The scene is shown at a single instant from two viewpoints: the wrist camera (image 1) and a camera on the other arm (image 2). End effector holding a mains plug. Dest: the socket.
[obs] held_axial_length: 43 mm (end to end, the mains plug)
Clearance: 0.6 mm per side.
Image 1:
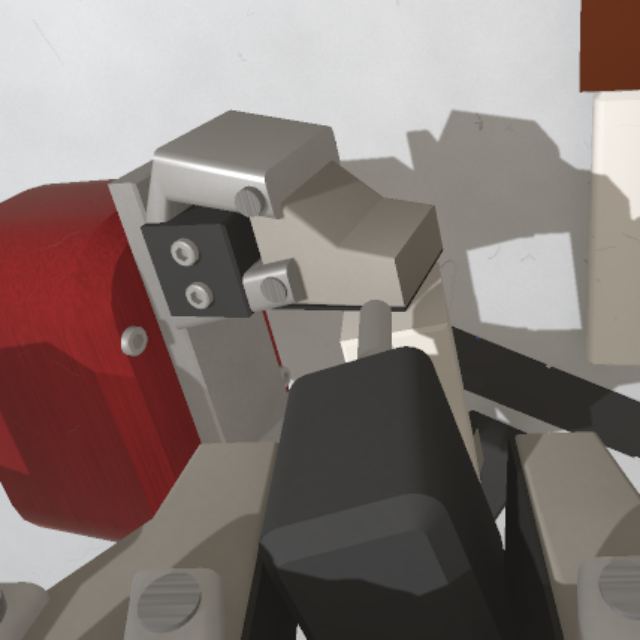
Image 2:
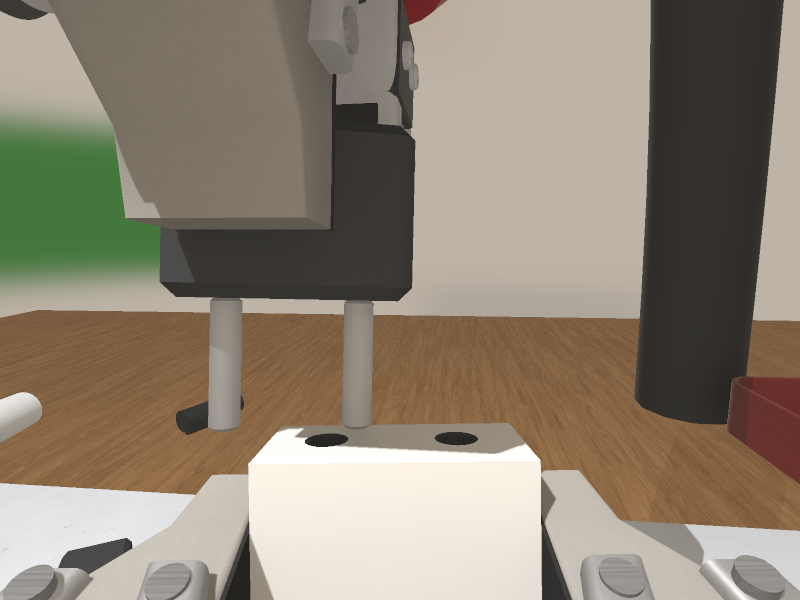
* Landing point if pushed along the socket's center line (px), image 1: (398, 357)
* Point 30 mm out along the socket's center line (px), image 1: (423, 615)
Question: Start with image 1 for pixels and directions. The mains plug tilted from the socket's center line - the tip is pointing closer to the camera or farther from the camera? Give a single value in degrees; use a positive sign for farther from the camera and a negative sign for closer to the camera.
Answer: -2
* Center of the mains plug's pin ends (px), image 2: (291, 427)
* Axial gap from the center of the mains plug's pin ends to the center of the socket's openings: 1.9 mm
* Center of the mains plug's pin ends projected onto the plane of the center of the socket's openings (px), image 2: (291, 440)
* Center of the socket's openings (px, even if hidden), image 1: (415, 437)
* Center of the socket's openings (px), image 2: (391, 439)
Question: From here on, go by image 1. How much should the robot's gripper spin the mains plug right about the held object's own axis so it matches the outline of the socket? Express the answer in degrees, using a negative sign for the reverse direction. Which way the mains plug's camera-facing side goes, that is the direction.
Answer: 8
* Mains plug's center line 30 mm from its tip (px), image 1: (402, 538)
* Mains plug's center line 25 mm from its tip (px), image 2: (294, 257)
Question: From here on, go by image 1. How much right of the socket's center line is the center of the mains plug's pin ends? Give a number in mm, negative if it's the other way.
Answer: -2.2
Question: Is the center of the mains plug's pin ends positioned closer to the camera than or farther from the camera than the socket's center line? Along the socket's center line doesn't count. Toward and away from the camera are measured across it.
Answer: Closer
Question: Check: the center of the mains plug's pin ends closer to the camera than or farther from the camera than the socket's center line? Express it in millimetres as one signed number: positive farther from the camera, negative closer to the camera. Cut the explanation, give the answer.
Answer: -14.5
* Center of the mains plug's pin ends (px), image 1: (398, 364)
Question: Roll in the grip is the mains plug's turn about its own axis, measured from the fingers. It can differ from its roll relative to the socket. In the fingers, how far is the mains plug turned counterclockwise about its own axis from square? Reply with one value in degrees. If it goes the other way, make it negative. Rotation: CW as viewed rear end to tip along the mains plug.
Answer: 17
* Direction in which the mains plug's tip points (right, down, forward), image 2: [-0.02, 1.00, 0.01]
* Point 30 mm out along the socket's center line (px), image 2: (388, 234)
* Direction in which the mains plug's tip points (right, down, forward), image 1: [0.00, -0.38, 0.93]
